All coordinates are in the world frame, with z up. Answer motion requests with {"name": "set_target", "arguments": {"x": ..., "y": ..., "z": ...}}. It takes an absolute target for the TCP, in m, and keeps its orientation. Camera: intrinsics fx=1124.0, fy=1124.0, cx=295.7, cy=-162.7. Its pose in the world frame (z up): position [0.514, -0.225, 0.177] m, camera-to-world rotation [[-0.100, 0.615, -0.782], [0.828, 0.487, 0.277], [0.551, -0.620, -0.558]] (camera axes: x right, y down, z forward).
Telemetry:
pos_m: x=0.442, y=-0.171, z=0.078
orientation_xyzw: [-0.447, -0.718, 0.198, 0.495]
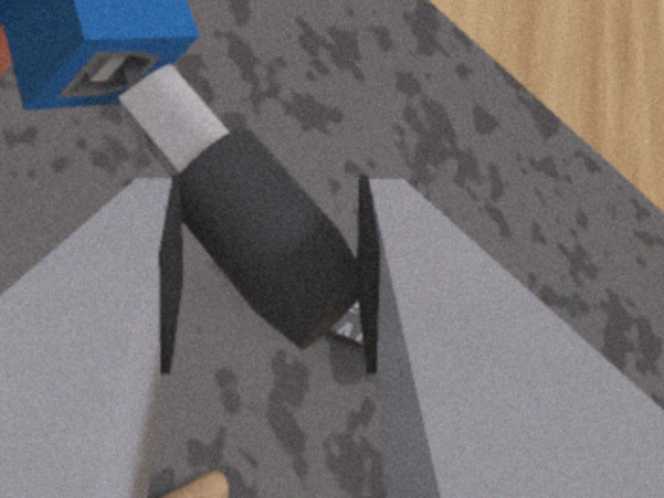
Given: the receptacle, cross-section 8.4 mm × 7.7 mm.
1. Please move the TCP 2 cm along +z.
{"name": "set_target", "arguments": {"x": 0.442, "y": -0.171, "z": 0.098}}

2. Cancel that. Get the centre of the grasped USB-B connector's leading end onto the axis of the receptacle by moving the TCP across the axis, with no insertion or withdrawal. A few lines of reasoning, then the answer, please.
Now at x=0.442, y=-0.171, z=0.078
Move by x=0.002, y=-0.003, z=-0.001
x: 0.442 + 0.002 = 0.444
y: -0.171 - 0.003 = -0.174
z: 0.078 - 0.001 = 0.077
Final answer: {"name": "set_target", "arguments": {"x": 0.444, "y": -0.174, "z": 0.077}}
